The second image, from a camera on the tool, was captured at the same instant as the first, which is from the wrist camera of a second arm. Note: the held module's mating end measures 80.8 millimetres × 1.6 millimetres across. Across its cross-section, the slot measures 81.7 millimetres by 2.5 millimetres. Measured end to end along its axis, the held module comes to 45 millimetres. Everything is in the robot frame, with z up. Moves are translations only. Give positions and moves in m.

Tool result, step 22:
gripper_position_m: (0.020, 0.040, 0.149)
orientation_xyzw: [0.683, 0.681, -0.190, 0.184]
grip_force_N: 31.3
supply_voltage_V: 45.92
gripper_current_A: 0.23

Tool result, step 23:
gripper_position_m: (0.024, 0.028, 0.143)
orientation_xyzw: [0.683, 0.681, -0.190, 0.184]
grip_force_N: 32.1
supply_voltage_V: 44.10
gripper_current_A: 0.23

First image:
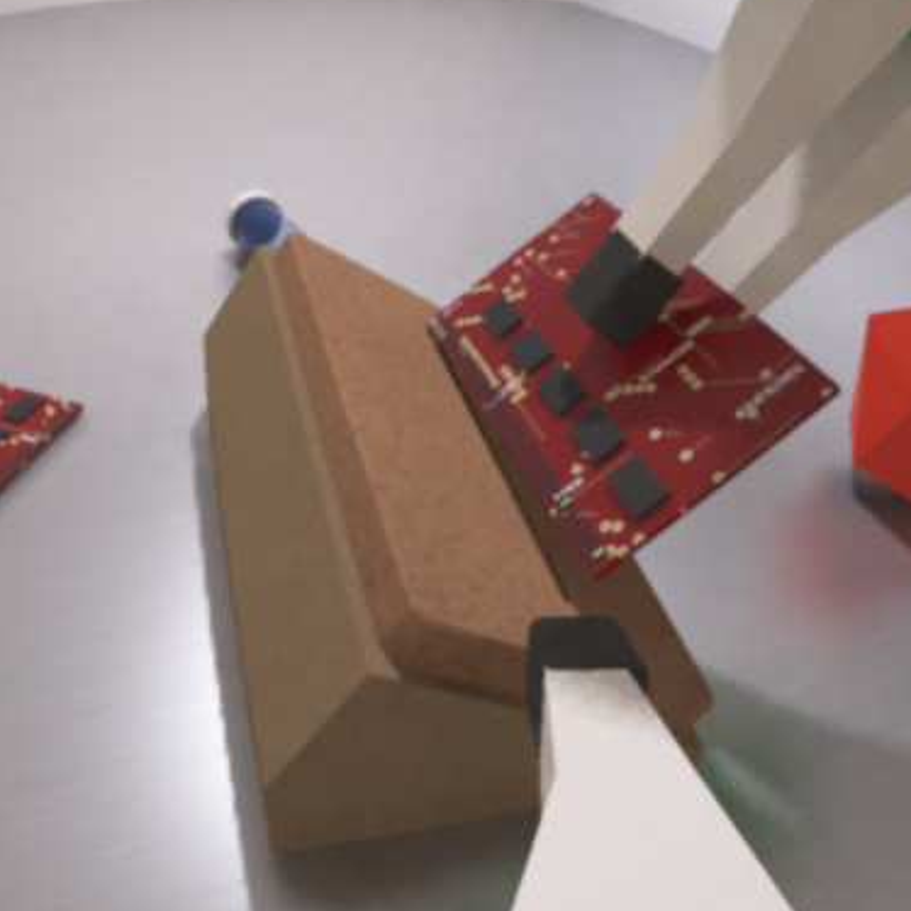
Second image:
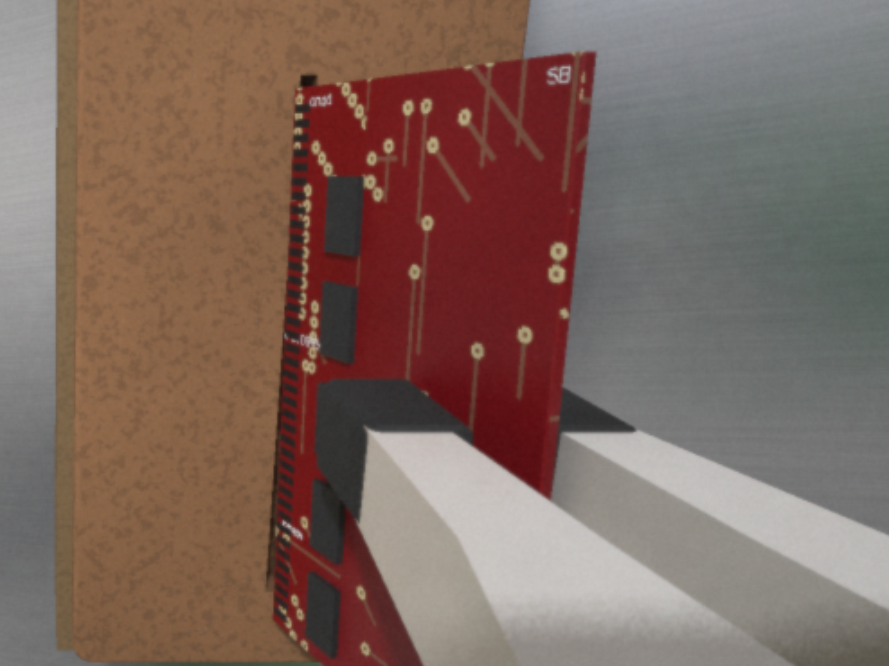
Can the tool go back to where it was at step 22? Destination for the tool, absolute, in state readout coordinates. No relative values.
(0.020, 0.040, 0.149)
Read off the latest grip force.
32.1 N
